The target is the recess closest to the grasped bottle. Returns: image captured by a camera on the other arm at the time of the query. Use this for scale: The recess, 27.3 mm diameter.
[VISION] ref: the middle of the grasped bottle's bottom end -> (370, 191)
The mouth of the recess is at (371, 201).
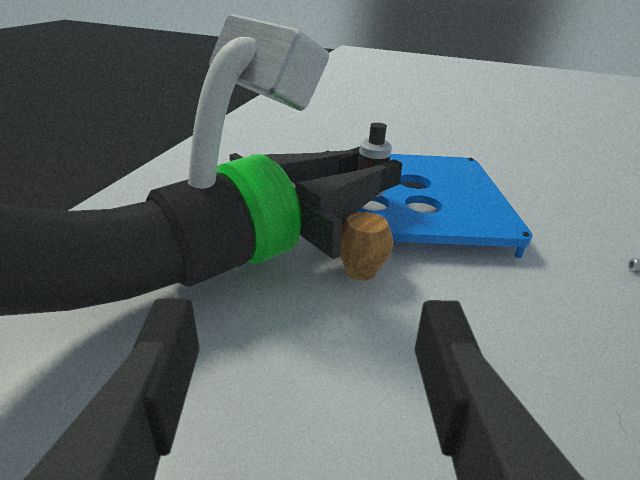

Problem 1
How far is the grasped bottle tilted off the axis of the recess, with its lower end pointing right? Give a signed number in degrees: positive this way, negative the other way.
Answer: 0
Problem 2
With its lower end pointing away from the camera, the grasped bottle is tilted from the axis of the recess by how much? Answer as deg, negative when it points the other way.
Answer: 0
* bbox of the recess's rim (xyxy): [352, 193, 389, 210]
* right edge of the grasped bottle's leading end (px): (382, 193)
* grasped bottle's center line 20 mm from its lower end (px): (373, 166)
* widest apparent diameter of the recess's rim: 37 px
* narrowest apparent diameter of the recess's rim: 17 px
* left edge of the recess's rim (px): (352, 199)
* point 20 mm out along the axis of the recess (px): (374, 176)
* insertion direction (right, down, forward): [-0.05, 0.84, 0.55]
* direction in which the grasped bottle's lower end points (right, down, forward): [-0.05, 0.84, 0.55]
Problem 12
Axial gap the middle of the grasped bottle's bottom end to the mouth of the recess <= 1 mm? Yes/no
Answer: no
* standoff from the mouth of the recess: 7 mm
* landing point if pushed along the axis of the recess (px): (368, 200)
